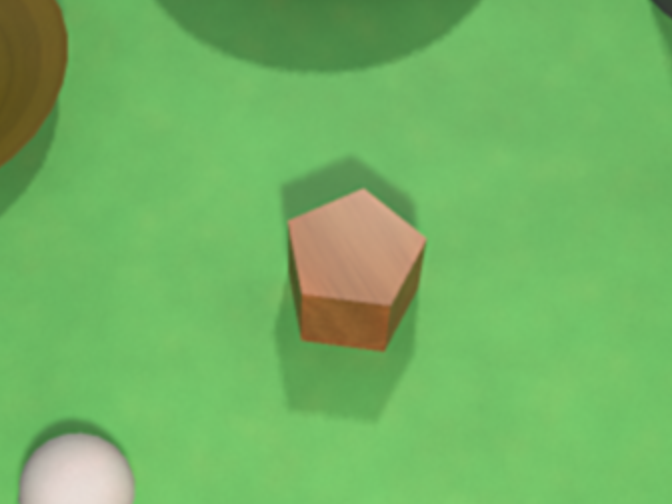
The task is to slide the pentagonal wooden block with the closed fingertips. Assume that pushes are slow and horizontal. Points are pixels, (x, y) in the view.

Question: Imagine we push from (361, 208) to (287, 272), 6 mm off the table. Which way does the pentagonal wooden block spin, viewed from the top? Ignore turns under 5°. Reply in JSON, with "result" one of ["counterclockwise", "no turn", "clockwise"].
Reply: {"result": "counterclockwise"}
